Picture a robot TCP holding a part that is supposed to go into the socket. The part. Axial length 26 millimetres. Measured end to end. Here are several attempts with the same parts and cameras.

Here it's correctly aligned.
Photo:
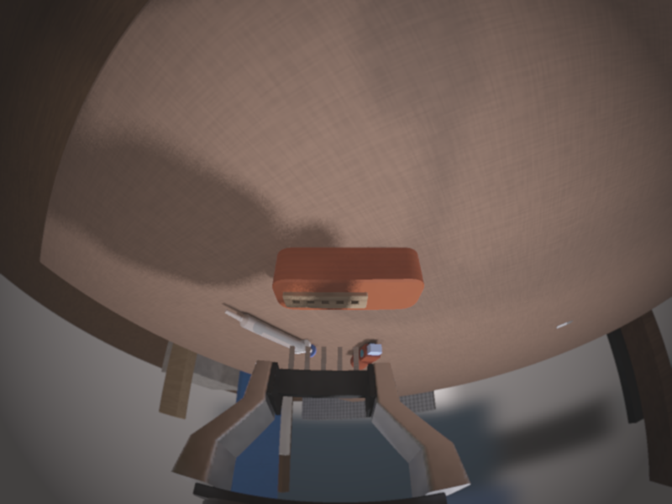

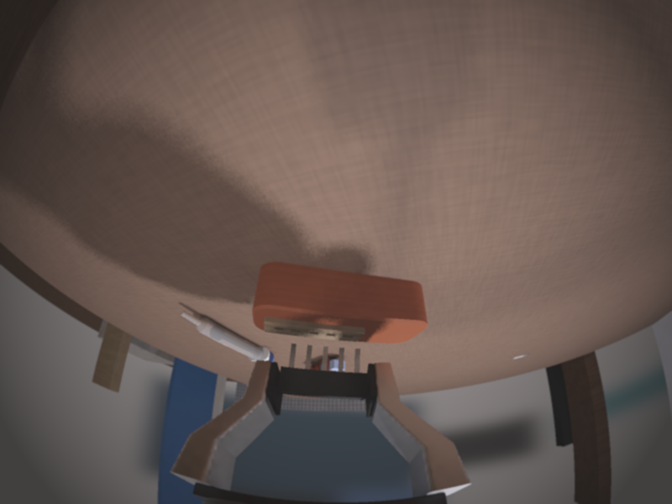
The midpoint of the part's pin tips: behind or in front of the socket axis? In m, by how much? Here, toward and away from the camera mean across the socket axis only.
0.014 m behind
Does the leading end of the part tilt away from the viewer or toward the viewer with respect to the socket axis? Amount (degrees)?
0 degrees
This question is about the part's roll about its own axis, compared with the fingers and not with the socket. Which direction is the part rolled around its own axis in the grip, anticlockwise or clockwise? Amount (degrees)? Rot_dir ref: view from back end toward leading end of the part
5 degrees clockwise
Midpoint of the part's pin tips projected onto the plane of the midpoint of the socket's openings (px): (325, 343)

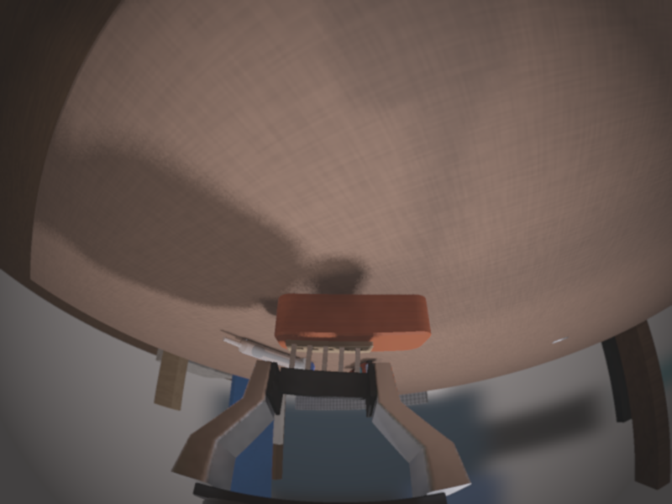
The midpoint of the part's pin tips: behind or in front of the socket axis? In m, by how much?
0.009 m in front
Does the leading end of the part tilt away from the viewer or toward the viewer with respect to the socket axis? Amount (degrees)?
0 degrees
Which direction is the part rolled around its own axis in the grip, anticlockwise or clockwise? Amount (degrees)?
0 degrees
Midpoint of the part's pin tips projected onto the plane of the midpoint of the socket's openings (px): (326, 345)

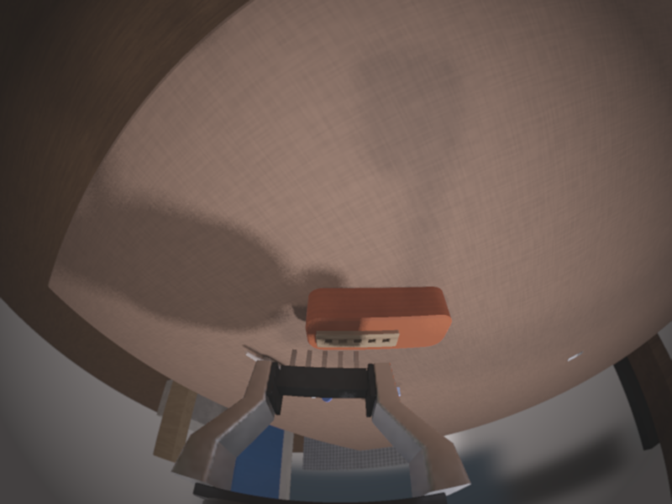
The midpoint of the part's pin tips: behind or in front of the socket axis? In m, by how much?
0.005 m in front
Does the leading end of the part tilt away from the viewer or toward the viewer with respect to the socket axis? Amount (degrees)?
11 degrees away
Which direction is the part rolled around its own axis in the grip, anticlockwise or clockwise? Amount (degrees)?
0 degrees
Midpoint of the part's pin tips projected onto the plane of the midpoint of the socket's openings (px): (325, 336)

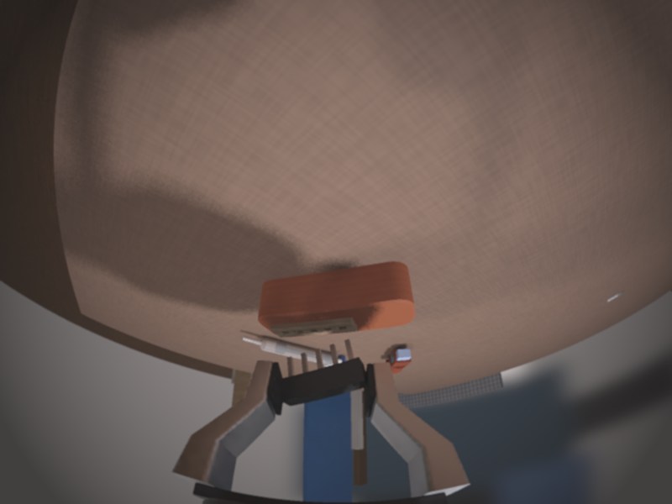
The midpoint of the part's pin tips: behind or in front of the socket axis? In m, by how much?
0.001 m in front
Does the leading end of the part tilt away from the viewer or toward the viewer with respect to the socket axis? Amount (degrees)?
14 degrees away
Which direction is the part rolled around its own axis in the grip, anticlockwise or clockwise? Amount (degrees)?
19 degrees anticlockwise
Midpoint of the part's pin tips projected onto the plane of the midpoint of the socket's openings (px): (318, 330)

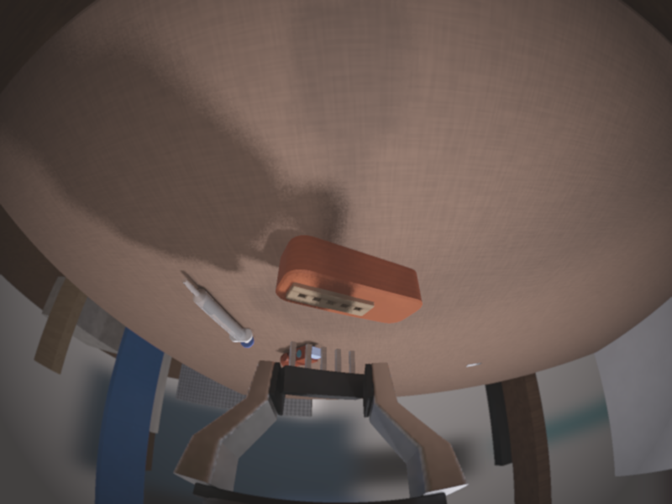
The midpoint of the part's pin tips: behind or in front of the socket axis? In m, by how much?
0.007 m behind
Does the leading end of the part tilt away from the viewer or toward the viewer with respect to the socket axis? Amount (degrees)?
0 degrees
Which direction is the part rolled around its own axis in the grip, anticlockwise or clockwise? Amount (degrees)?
27 degrees clockwise
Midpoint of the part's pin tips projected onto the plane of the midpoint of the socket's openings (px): (324, 308)

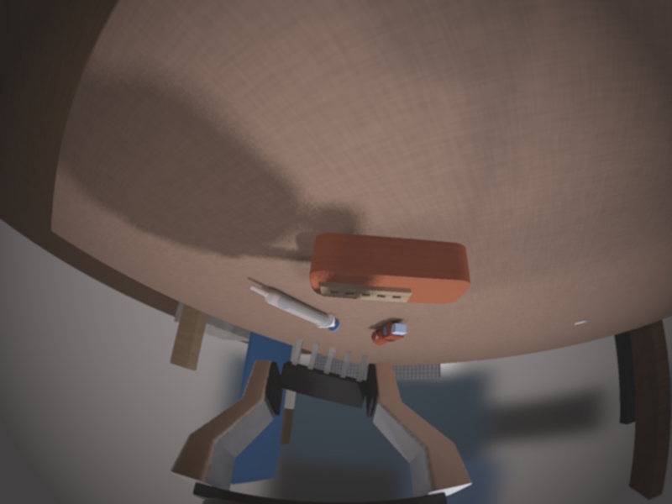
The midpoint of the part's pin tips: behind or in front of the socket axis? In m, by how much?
0.001 m behind
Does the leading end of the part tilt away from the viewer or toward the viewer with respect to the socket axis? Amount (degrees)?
16 degrees toward
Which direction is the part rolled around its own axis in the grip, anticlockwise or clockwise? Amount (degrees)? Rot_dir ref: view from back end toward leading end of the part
3 degrees anticlockwise
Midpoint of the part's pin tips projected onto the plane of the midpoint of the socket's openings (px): (338, 294)

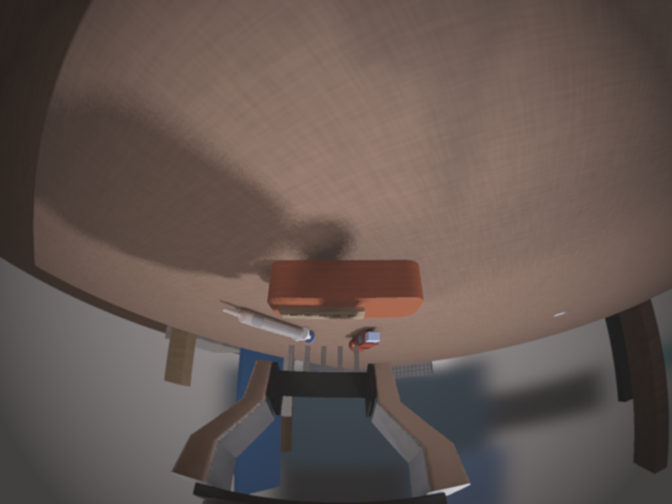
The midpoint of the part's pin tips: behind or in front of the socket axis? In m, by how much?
0.007 m in front
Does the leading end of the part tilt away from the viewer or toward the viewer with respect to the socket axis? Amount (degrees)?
2 degrees toward
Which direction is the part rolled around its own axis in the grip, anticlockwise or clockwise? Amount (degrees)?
0 degrees
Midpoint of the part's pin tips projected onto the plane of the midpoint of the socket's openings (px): (324, 312)
